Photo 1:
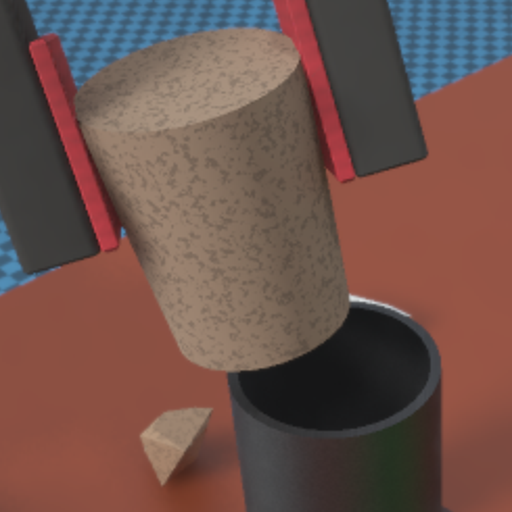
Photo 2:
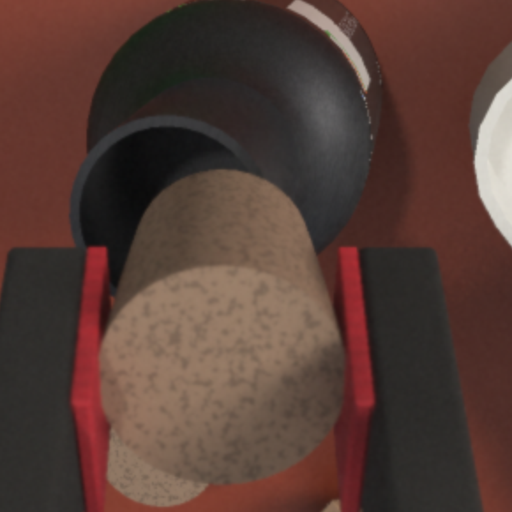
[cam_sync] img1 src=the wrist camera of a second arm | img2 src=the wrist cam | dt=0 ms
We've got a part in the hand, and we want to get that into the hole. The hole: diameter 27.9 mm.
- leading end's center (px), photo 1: [263, 318]
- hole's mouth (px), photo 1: [334, 365]
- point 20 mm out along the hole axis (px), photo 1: [326, 253]
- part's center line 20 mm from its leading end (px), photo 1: [223, 193]
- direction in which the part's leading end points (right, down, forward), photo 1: [0.17, 0.78, 0.60]
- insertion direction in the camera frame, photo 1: [-0.02, 0.74, 0.67]
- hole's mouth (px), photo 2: [170, 220]
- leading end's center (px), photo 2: [222, 252]
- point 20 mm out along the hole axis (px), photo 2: [142, 257]
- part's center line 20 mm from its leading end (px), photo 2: [222, 316]
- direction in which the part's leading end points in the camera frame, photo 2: [0.00, -0.47, 0.88]
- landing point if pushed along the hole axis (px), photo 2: [231, 235]
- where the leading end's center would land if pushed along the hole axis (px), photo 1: [269, 368]
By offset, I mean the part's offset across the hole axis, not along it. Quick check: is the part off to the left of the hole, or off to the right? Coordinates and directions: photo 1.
It's off to the left.
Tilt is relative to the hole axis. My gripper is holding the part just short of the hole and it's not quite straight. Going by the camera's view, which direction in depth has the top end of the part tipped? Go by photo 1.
Away from the camera
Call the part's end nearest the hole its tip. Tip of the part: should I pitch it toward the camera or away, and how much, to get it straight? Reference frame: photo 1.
Away, 6.3°
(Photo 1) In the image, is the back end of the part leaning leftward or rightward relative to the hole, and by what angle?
Leftward, 9.8°
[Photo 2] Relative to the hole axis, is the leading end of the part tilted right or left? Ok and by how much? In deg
8.7° left
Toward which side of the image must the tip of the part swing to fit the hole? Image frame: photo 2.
Right
